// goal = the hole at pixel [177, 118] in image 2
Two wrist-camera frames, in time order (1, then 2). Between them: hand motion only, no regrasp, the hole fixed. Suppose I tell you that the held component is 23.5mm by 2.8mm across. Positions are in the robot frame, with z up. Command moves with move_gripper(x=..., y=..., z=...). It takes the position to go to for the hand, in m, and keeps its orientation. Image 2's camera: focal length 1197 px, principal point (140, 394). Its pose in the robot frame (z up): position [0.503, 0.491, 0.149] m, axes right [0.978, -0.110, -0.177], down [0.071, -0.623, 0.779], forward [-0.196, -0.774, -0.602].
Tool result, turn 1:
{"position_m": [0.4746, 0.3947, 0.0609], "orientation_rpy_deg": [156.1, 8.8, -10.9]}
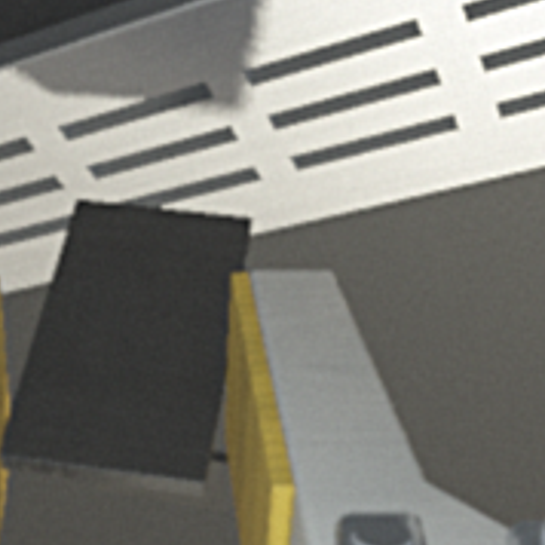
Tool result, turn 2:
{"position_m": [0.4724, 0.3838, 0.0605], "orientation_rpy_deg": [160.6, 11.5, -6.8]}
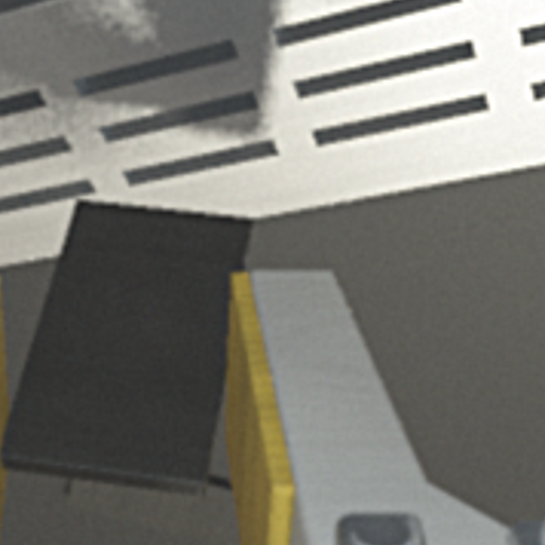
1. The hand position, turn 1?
[0.4746, 0.3947, 0.0609]
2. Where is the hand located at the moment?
[0.4724, 0.3838, 0.0605]
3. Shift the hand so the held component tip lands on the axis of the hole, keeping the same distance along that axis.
move_gripper(x=0.4715, y=0.3856, z=0.0605)
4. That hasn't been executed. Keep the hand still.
move_gripper(x=0.4724, y=0.3838, z=0.0605)
